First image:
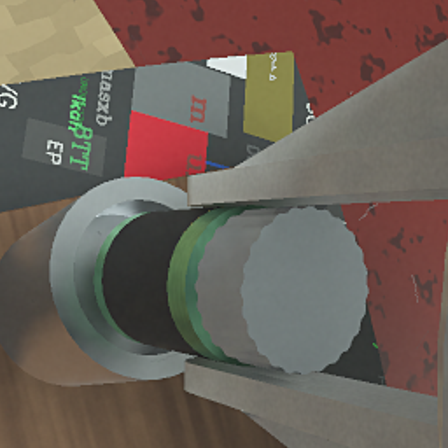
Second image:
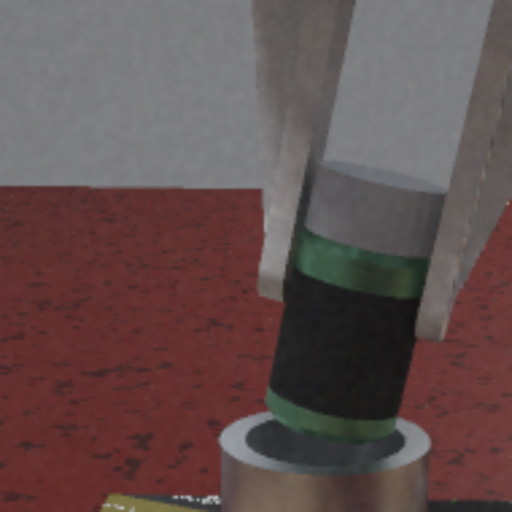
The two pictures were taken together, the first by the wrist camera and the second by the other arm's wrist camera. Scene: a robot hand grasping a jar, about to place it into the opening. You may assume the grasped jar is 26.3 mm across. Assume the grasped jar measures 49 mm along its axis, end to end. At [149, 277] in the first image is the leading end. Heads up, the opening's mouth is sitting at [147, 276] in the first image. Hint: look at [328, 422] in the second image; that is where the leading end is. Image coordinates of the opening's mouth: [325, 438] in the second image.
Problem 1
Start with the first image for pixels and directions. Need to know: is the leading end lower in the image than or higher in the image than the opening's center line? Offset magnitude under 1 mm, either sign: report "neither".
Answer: neither
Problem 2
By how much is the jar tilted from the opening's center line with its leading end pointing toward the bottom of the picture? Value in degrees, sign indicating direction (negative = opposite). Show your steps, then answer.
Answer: Leading end at [149, 277]
30 mm back along its center line: [234, 284]
If it were straight, that would be at [226, 251]
The difference has a component of 34.4 px toward the bottom of the picture
At about 5.98 px/mm, that's 34.4 / 5.98 = 5.8 mm
Its tail end leans asin(5.8 / 30) = 11° that way, so its leading end points toward the top of the picture
Final answer: -11
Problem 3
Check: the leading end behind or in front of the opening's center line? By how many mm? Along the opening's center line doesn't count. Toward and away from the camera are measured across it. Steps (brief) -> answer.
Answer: The first image: leading end at [149, 277], opening at [147, 276]
The second image: leading end at [328, 422], opening at [325, 438]
Let g be the gap along the axis, d the offset away from the first image's camera, and s the offset downward in the first image
s ≈ 0.4 mm
In the first image it looks 0.3 mm out along the axis: 0.46 g + 0.89 d = 0.3
In the second image it looks 3.1 mm out along the axis: 0.95 g + 0.32 d + 0.02 s = 3.1
Solving: g = 3.8 mm, d = -1.6 mm
Final answer: 1.6 mm in front
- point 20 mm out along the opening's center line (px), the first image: [194, 259]
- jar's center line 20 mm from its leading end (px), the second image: [349, 326]
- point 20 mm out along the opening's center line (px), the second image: [327, 342]
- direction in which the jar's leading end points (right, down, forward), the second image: [-0.21, 0.92, 0.32]
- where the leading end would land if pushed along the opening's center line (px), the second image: [328, 441]
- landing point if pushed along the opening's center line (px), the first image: [140, 280]
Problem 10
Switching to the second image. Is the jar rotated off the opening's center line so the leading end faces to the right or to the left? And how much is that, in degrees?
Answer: 11° left
